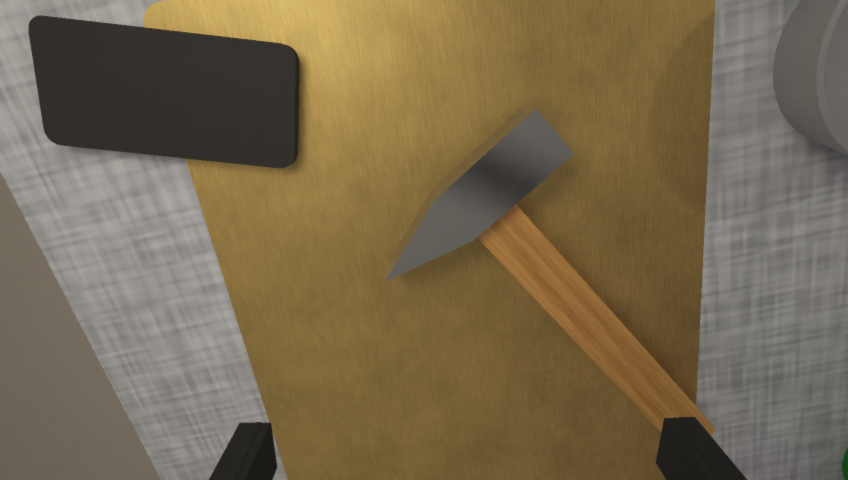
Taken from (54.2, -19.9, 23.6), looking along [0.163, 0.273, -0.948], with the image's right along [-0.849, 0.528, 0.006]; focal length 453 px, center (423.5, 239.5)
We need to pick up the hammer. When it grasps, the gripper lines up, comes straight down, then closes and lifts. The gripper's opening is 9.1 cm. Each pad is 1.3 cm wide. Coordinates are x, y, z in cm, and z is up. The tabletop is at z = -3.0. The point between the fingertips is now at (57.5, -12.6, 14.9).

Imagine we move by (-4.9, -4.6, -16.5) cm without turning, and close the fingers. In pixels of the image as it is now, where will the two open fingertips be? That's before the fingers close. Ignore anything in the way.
(389, 117) and (558, 116)

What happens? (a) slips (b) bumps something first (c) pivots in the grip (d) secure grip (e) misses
a
